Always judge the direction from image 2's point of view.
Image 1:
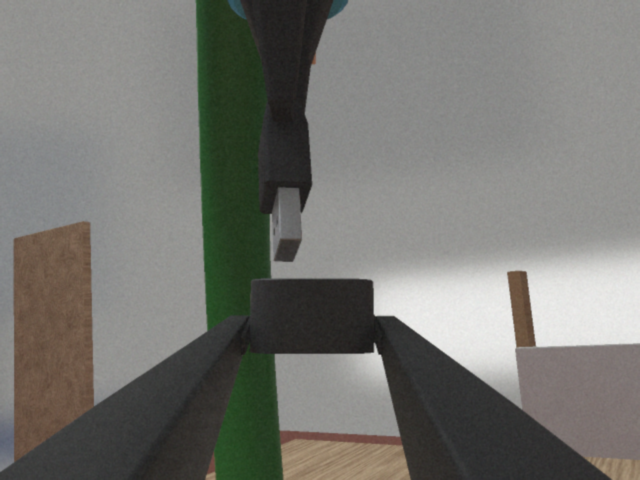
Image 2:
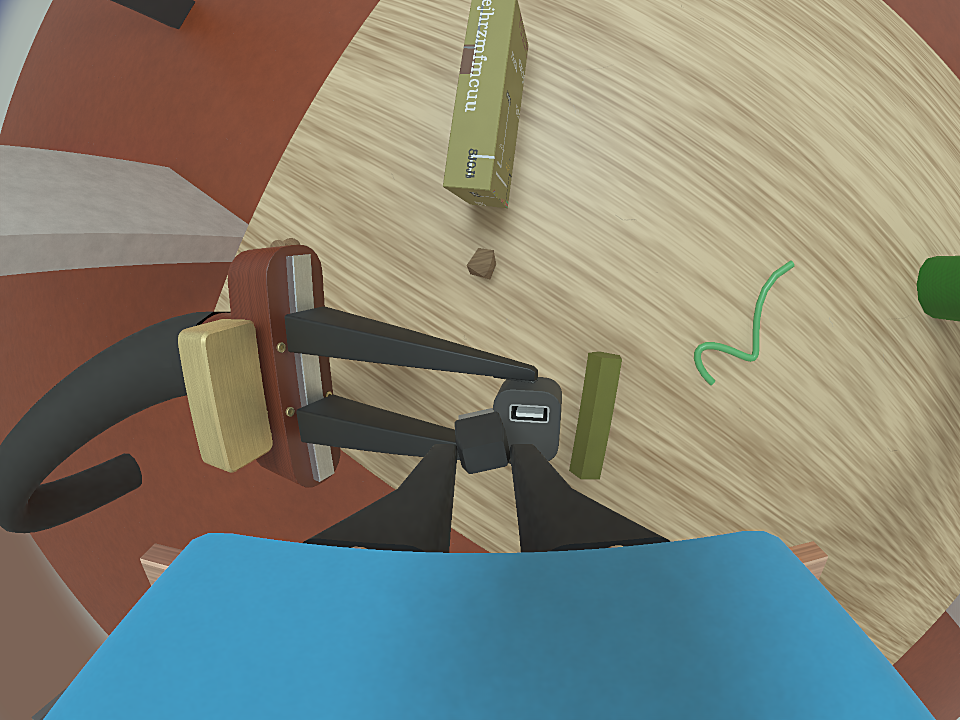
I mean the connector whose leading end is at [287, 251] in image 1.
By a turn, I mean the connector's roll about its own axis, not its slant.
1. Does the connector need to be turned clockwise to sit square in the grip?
yes
